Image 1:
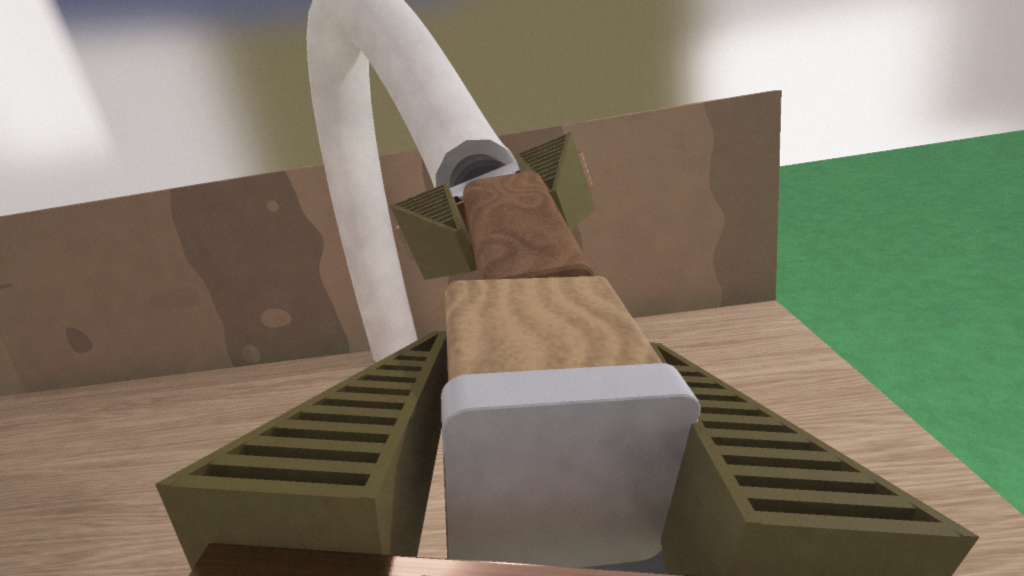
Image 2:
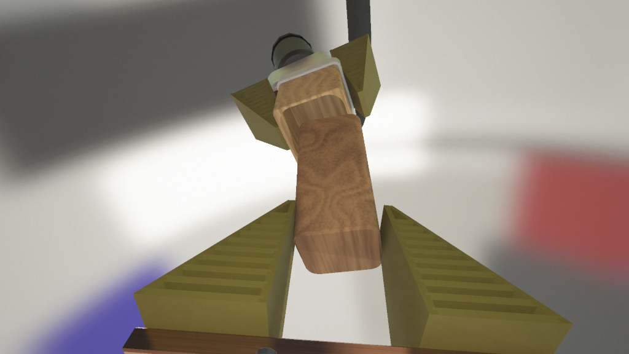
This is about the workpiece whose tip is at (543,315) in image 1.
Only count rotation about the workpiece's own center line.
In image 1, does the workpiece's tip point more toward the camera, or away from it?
toward

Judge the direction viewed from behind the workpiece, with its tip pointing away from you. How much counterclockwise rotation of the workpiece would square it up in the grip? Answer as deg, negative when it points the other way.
-12
